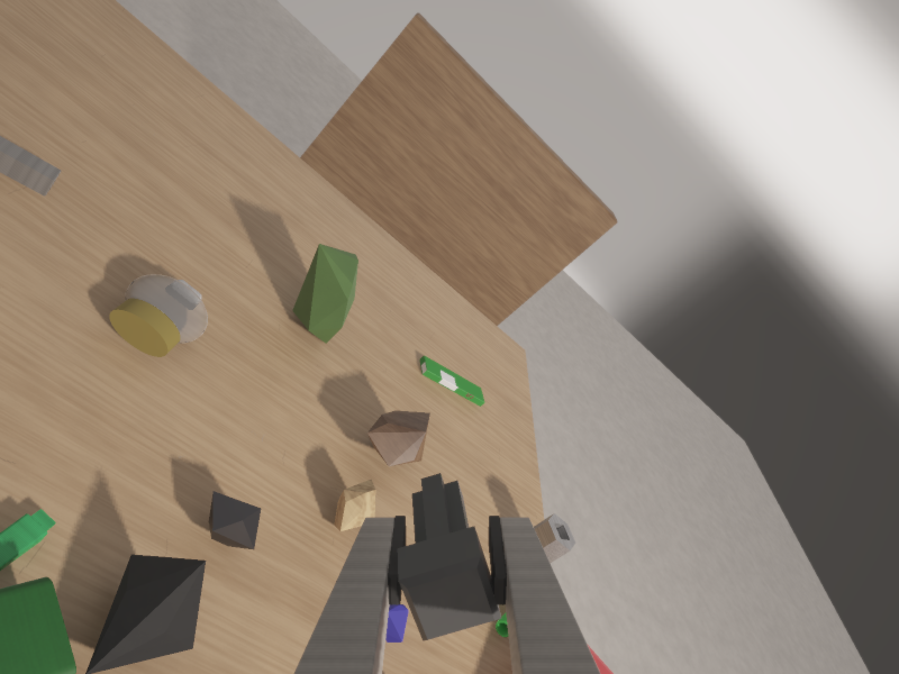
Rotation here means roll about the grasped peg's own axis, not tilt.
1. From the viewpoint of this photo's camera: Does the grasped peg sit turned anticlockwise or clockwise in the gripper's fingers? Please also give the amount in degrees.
16° anticlockwise
